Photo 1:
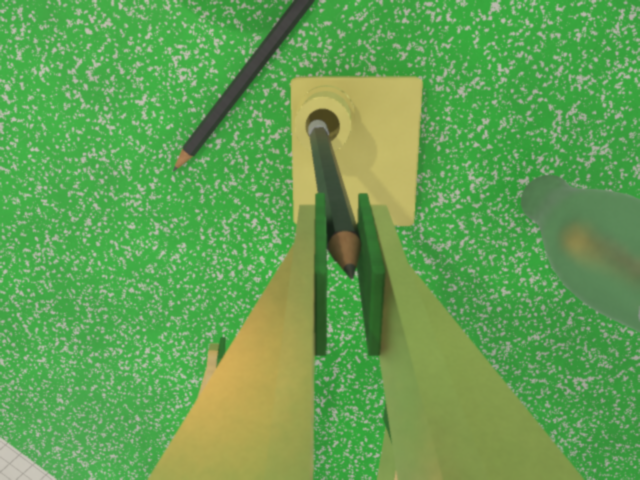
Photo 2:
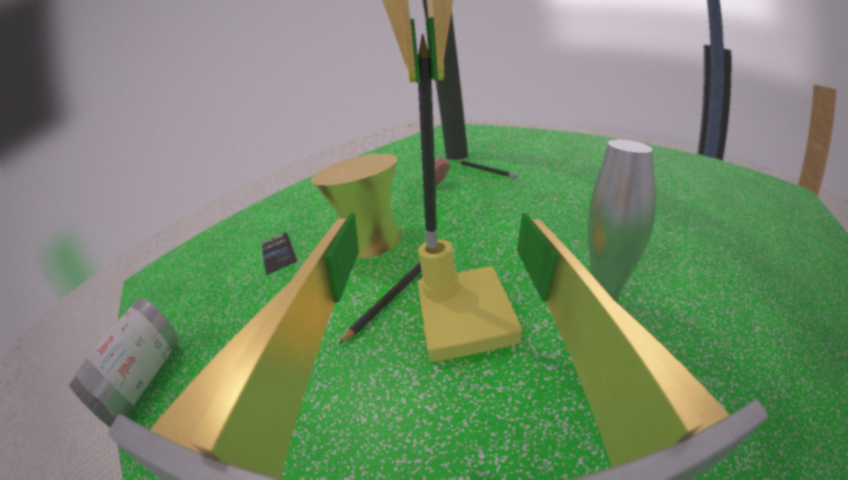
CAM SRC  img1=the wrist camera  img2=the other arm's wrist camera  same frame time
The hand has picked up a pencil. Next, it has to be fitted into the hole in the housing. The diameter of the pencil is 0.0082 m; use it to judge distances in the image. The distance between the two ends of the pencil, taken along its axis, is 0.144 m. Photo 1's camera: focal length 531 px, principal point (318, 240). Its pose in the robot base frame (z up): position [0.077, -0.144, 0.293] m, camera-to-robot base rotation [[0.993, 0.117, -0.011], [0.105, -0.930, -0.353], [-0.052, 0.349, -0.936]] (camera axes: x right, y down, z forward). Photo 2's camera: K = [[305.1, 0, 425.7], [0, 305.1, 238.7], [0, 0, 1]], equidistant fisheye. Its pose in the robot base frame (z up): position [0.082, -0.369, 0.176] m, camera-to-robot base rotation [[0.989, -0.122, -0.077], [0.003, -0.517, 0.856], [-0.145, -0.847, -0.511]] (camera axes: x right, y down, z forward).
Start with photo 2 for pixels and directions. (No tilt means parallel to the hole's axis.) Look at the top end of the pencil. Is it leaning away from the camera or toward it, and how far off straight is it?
Toward the camera, 2 degrees
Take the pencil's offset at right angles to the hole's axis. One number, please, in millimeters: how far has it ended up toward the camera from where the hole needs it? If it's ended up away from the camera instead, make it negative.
+1.0 mm
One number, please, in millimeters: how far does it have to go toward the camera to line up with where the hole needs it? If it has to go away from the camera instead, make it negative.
-1.0 mm
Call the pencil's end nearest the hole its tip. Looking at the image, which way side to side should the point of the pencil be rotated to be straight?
Right
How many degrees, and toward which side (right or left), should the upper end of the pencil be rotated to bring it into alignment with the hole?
6° to the left
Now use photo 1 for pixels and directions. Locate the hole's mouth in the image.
(322, 126)
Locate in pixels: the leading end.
(317, 129)
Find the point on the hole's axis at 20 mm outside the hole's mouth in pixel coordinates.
(320, 133)
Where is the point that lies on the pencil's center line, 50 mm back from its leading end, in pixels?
(323, 156)
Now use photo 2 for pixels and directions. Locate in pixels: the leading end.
(431, 246)
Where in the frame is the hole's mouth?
(435, 248)
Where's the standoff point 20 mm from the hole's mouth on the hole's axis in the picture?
(431, 224)
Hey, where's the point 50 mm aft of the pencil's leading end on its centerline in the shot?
(429, 182)
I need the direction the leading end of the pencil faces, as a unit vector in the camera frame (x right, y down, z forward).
[0.04, 0.84, 0.54]
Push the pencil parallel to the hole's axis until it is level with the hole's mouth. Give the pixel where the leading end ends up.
(432, 249)
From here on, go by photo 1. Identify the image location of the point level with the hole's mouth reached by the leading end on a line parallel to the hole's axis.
(317, 128)
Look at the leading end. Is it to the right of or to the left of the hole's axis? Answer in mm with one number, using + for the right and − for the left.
-2.1
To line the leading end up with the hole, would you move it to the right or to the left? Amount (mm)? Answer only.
Right, 2.1 mm
